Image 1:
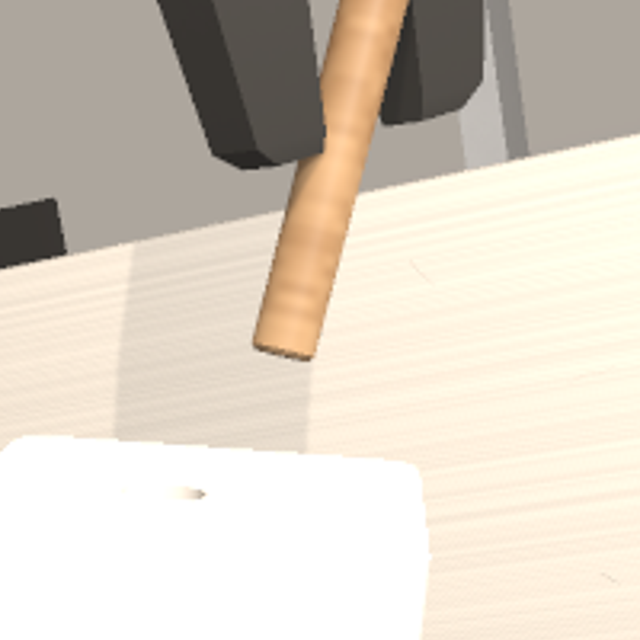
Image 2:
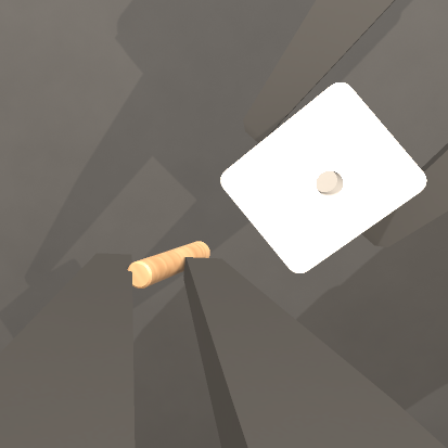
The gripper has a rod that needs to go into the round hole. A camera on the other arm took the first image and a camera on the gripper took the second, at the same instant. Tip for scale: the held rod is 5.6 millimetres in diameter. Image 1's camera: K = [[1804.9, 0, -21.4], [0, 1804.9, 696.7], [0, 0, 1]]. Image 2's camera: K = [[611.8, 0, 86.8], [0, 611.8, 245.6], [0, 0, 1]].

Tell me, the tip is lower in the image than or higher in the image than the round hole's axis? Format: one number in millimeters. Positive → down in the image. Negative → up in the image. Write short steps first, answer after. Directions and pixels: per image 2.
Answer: Tip at [199, 252], round hole at [329, 183]
Gap along the axis ≈ 6.1 mm
Pushed straight in, it lands at [202, 248]
Its miss has a component of 68.6 px down in the image
Scale that way ≈ 3.98 px/mm
Offset = 68.6 / 3.98 = 17.2 mm
Final answer: +17.2
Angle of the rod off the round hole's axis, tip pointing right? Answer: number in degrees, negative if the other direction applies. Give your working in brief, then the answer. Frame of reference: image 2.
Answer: Tip at [199, 252]
30 mm back along its center line: [149, 271]
If it were straight, that would be at [182, 275]
The difference has a component of 33.9 px left
At about 4.84 px/mm, that's 33.9 / 4.84 = 7.0 mm
Its back end leans asin(7.0 / 30) = 13° that way, so its tip points right
Final answer: +13
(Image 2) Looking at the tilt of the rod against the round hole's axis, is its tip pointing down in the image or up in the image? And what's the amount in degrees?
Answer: Down, 1°
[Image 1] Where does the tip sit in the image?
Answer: [281, 355]
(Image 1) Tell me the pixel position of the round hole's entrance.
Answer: [163, 492]
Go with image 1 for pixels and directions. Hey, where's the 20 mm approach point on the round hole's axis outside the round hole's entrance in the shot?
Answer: [183, 201]
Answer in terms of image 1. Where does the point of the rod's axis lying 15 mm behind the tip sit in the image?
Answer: [326, 181]
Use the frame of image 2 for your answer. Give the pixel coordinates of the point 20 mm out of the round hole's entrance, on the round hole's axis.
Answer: [337, 188]
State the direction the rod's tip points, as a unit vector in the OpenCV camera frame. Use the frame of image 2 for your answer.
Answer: [0.51, -0.12, 0.85]
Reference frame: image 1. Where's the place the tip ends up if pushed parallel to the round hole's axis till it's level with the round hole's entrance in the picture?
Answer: [275, 425]
